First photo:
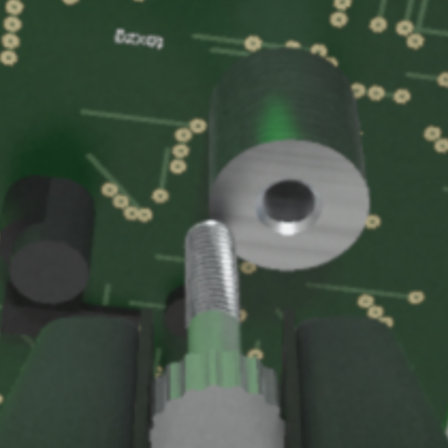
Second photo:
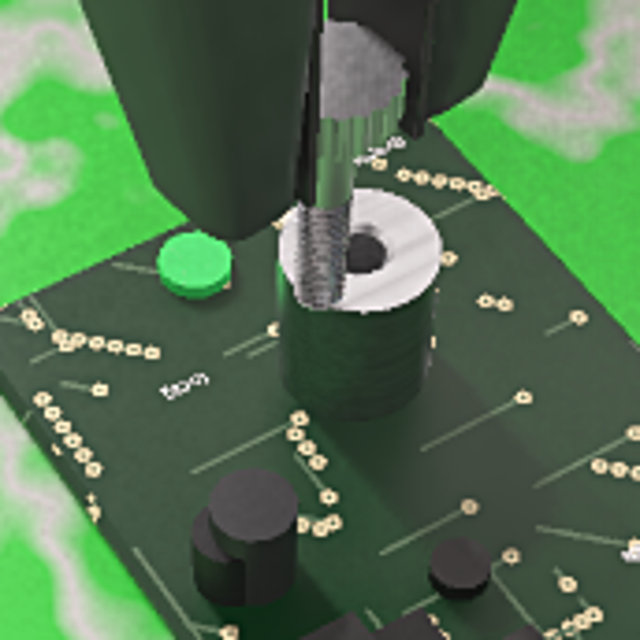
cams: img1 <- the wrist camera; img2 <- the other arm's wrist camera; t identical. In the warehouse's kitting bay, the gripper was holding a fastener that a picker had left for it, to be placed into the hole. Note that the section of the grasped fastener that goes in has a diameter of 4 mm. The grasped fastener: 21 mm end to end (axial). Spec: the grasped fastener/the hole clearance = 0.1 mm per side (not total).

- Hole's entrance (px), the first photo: (288, 206)
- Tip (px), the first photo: (210, 240)
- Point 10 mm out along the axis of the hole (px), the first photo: (293, 289)
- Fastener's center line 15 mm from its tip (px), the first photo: (215, 373)
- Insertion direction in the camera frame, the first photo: [0.00, -0.46, 0.89]
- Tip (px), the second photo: (318, 291)
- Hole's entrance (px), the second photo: (360, 248)
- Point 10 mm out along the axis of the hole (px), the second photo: (366, 154)
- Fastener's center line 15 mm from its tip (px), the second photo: (329, 141)
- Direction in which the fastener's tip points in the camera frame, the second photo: [-0.03, 0.50, 0.86]
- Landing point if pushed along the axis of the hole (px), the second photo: (318, 305)
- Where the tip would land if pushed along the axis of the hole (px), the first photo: (210, 227)

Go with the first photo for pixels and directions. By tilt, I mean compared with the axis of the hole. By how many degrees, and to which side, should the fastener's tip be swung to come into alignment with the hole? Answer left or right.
2 degrees, right

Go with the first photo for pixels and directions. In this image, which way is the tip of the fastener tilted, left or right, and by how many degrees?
Left, 2 degrees

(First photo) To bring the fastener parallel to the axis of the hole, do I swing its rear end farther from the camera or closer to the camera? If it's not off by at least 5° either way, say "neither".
neither

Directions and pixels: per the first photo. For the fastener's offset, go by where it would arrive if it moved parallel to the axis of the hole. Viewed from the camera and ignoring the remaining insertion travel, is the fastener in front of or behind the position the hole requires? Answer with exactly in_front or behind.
behind

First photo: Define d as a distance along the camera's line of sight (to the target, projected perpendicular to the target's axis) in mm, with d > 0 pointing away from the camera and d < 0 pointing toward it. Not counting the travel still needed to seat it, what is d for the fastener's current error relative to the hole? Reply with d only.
1.9

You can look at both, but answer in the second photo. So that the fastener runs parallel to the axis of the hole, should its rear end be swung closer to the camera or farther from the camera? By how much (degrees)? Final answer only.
1° closer
